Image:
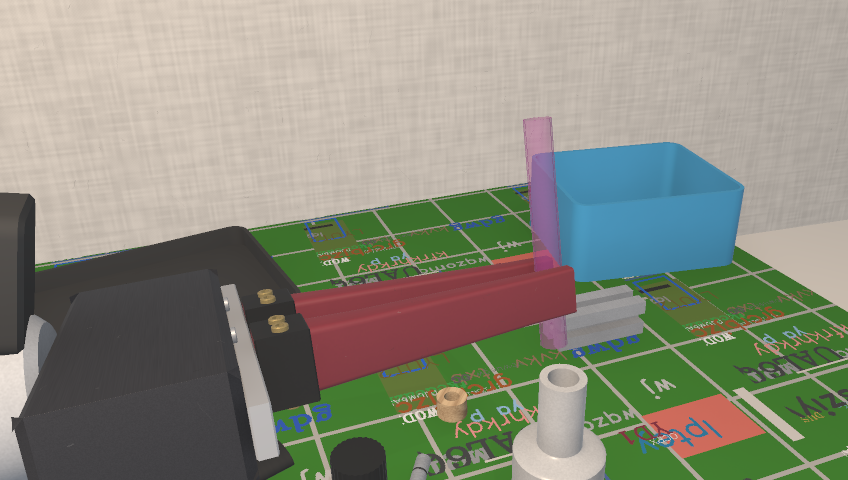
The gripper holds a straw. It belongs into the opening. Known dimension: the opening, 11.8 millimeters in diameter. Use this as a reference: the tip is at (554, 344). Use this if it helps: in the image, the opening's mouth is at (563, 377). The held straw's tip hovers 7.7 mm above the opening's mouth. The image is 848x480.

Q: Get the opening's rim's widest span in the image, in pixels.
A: 32 px
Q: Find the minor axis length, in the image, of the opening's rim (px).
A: 19 px
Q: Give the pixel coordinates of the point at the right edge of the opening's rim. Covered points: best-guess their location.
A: (579, 379)
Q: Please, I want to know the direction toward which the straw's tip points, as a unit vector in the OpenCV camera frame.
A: [0.11, 0.96, 0.24]
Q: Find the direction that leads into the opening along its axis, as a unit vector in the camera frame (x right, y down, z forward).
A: [0.03, 0.90, 0.43]
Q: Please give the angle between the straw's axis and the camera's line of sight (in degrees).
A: 67.3 deg
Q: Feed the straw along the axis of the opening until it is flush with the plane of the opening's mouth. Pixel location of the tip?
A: (553, 360)
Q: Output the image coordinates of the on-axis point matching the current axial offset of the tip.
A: (564, 360)
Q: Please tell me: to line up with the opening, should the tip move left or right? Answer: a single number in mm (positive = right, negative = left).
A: 4.2
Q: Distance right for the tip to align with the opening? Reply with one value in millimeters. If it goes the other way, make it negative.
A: 4.2
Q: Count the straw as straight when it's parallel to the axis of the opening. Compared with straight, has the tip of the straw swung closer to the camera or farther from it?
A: closer
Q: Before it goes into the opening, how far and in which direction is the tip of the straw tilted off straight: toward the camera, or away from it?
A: 10.7° toward the camera
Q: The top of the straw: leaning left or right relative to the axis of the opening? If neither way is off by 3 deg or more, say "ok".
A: Left
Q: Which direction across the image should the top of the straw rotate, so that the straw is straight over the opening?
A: Right
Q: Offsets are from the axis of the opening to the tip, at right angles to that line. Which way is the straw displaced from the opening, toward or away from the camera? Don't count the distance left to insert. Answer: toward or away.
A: away
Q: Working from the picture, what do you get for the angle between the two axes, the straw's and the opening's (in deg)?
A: 12.7 deg
